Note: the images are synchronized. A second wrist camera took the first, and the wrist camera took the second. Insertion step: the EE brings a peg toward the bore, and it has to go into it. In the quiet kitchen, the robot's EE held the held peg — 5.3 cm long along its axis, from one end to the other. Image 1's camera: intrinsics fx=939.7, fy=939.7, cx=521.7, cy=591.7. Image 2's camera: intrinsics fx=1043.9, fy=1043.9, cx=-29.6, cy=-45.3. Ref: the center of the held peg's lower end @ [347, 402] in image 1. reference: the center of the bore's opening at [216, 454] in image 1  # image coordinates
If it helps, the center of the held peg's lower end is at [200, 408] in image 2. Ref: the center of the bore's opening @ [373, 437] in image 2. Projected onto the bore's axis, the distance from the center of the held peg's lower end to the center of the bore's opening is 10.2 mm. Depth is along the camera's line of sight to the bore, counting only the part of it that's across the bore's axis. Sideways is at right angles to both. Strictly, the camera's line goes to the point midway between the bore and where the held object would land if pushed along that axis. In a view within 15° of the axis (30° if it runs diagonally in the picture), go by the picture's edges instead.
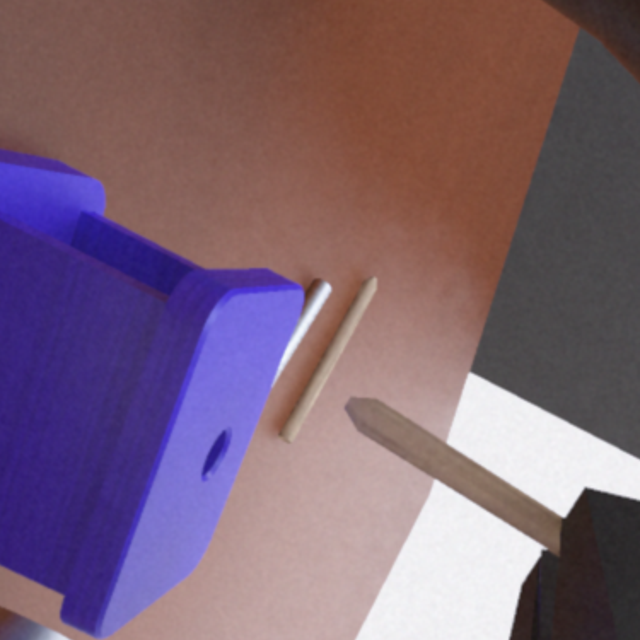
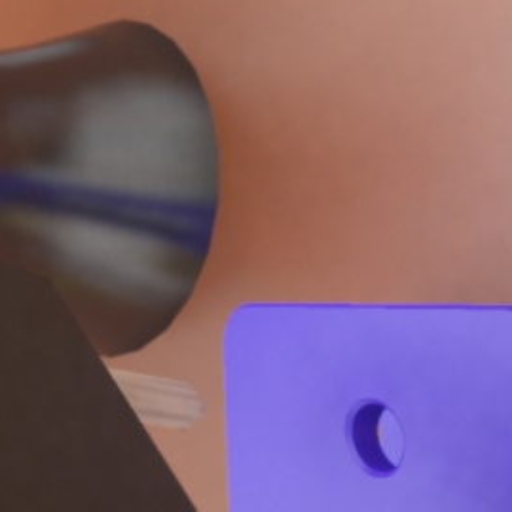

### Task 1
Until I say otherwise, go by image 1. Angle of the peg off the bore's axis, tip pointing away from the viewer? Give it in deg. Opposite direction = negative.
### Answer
-9

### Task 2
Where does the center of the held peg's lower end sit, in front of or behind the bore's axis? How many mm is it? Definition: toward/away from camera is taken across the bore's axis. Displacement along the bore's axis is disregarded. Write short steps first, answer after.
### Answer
Image 1: tip at [347, 402], bore at [216, 454]
Image 2: tip at [200, 408], bore at [373, 437]
Let g be the gap along the axis, d the offset away from image 1's camera, and s the offset downward in image 1
s ≈ -11.1 mm
In image 1 it looks 9.2 mm out along the axis: 0.97 g + 0.25 d + 0.01 s = 9.2
In image 2 it looks -2.7 mm across the axis (down is positive): -0.92 d + 0.4 s = -2.7
Solving: g = 10.1 mm, d = -1.9 mm
So: In front, 1.9 mm

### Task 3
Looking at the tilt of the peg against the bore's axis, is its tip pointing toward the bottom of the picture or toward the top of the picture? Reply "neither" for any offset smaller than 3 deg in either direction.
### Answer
Up

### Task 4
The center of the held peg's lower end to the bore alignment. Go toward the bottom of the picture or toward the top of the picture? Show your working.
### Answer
Tip at [347, 402], bore at [216, 454]
Gap along the axis ≈ 10.2 mm
Pushed straight in, it lands at [258, 357]
Its miss has a component of 105.4 px toward the top of the picture
Scale that way ≈ 9.47 px/mm
Offset = 105.4 / 9.47 = 11.1 mm
So: Down
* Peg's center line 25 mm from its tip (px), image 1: [542, 525]
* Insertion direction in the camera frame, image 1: [-0.89, -0.44, -0.09]
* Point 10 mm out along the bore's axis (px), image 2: [293, 439]
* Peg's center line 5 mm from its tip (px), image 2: [163, 402]
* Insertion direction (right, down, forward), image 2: [0.86, 0.20, 0.47]
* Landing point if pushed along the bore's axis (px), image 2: [278, 408]
